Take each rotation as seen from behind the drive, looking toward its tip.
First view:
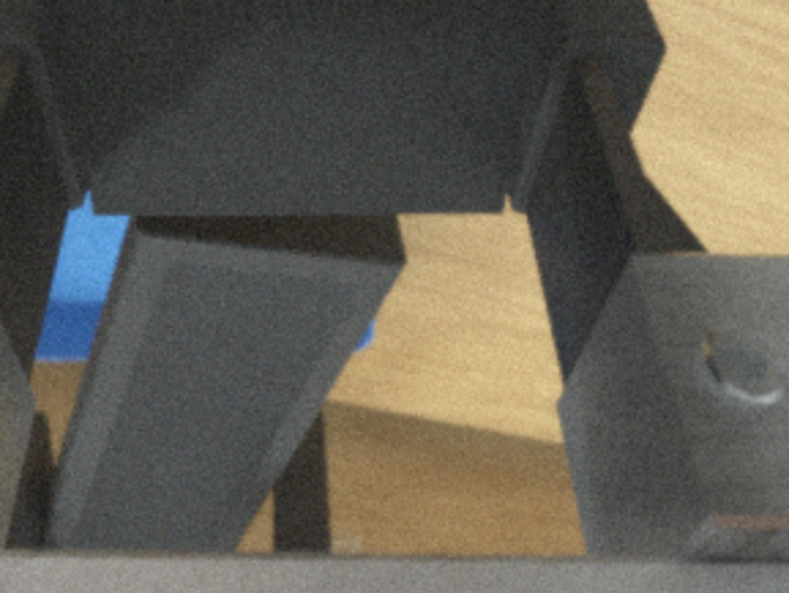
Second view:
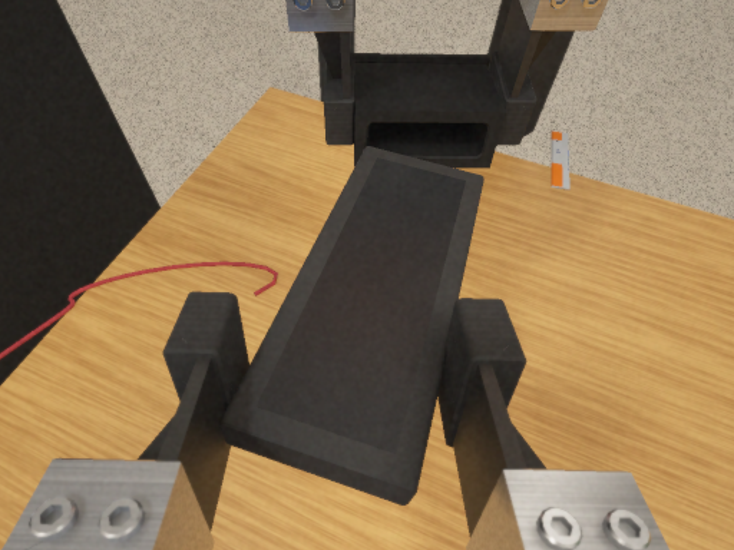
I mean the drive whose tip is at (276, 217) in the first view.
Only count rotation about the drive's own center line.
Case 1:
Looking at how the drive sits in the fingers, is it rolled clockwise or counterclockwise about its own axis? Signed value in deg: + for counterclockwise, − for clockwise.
-4.2
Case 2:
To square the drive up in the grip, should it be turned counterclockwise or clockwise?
counterclockwise
